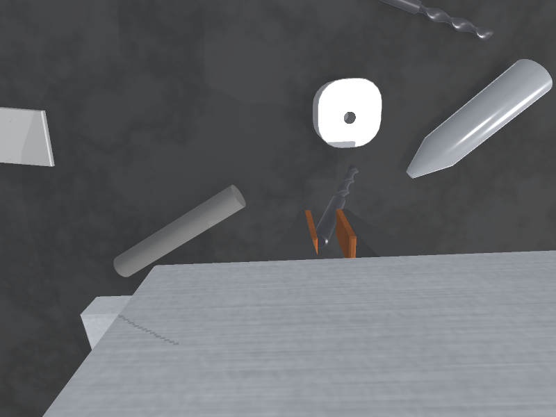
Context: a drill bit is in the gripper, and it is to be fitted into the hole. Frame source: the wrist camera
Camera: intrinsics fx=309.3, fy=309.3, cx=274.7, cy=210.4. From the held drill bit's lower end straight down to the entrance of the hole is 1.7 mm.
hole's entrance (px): [349, 117]
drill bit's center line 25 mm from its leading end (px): [345, 186]
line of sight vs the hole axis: 13 deg
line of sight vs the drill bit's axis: 21 deg
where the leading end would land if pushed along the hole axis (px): [353, 167]

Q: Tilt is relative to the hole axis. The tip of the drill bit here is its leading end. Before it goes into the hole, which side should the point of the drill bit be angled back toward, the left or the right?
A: It should be angled back toward the left.

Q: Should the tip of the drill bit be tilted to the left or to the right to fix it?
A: The tip should be tilted to the left.

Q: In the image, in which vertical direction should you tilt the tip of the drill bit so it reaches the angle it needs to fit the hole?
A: Down

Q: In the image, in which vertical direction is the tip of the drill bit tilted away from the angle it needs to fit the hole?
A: Up

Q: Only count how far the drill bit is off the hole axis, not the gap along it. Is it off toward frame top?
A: No

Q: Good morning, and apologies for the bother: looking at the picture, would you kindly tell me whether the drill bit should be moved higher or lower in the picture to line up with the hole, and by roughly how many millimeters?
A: Higher, by 25 mm
